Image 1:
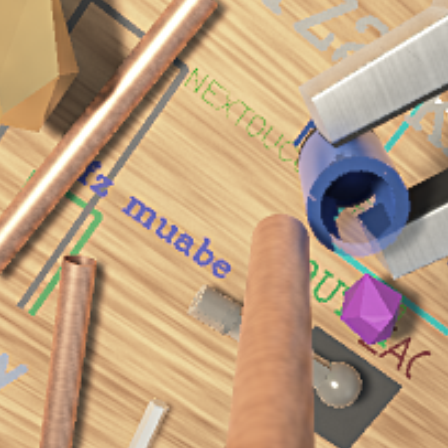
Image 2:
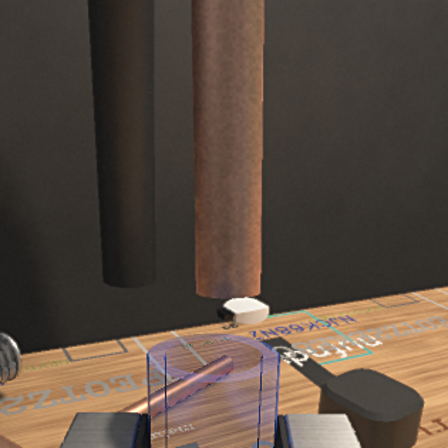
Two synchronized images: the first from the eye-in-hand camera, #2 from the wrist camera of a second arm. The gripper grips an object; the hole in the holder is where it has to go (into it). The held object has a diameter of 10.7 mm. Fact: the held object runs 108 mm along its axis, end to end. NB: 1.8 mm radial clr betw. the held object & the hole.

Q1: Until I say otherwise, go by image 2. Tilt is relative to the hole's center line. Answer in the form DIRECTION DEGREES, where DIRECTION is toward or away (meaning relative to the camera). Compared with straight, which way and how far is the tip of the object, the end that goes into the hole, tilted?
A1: toward 4
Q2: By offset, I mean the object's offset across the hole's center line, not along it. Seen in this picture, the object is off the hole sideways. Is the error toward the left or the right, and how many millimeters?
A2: Toward the right, 2.0 mm
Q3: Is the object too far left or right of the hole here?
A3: right
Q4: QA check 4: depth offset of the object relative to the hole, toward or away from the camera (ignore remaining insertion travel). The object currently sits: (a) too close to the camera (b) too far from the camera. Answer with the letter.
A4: b
